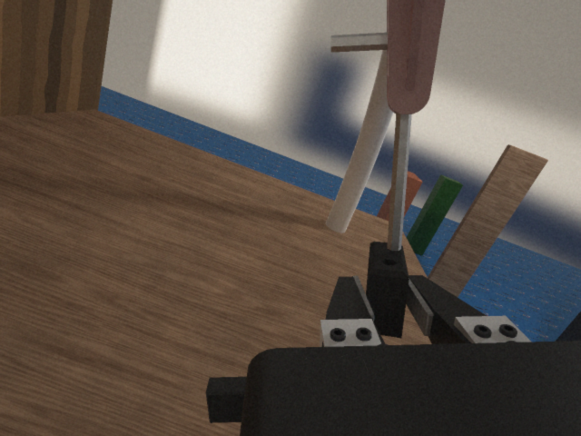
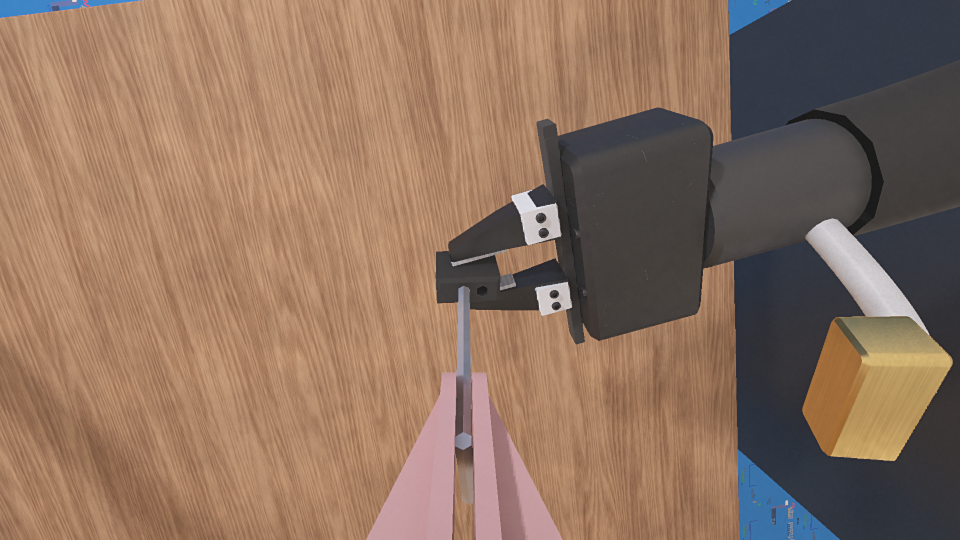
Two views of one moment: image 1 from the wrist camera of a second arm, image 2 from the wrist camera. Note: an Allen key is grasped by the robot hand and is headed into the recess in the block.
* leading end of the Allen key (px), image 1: [394, 249]
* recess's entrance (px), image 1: [389, 262]
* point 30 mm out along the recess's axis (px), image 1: [396, 189]
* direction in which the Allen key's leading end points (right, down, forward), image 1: [0.01, 0.97, 0.25]
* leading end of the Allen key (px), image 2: [464, 290]
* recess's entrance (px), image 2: [482, 291]
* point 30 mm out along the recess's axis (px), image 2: [489, 331]
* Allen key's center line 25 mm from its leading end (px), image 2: [464, 325]
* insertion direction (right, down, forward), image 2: [-0.09, -0.51, 0.86]
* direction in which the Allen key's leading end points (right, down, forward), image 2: [-0.03, -0.53, 0.85]
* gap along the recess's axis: 1.9 mm
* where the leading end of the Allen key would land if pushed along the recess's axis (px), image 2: [463, 288]
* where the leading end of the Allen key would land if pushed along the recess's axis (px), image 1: [393, 253]
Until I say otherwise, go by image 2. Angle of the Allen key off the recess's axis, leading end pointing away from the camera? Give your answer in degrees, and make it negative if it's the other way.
-1
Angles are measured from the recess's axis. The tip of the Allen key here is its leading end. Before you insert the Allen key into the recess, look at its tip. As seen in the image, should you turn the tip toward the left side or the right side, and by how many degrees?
The left side, 4 degrees
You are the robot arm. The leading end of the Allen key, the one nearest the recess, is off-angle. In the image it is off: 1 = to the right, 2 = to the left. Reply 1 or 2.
1
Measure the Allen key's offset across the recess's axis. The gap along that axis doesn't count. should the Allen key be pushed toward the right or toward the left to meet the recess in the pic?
toward the right
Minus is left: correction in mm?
8.8 mm
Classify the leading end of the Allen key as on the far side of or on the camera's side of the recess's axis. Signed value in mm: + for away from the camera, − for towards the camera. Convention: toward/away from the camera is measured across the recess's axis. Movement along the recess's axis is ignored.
-3.3
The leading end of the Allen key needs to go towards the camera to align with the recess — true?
no
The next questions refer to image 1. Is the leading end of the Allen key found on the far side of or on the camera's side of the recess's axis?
far side
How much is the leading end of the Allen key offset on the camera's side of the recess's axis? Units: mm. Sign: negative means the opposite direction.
-9.3
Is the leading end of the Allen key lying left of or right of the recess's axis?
right
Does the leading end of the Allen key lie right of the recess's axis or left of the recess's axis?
right
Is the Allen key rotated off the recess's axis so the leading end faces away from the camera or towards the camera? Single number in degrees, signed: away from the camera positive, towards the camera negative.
-3
